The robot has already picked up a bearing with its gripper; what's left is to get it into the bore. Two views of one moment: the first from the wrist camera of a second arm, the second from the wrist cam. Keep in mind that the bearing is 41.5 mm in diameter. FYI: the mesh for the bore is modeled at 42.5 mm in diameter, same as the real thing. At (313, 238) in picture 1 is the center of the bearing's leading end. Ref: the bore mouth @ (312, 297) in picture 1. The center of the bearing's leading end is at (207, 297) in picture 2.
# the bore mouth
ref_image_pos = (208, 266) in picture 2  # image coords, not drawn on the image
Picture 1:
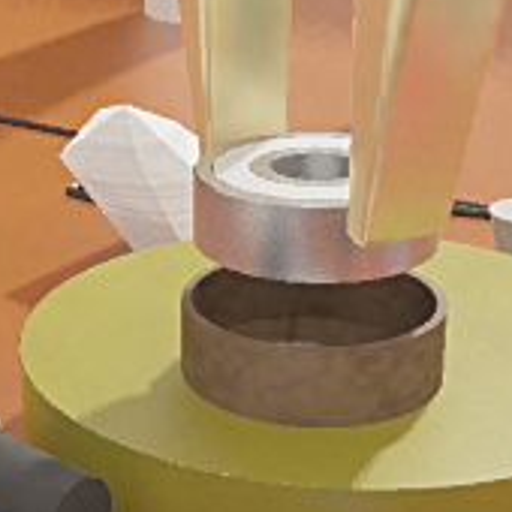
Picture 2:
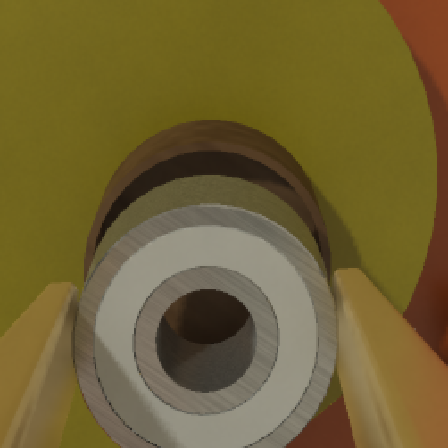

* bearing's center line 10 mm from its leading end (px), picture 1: (315, 183)
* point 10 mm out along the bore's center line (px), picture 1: (313, 243)
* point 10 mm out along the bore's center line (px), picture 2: (207, 294)
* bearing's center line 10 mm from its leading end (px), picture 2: (206, 329)
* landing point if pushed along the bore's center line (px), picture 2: (208, 266)
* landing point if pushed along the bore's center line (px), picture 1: (312, 297)
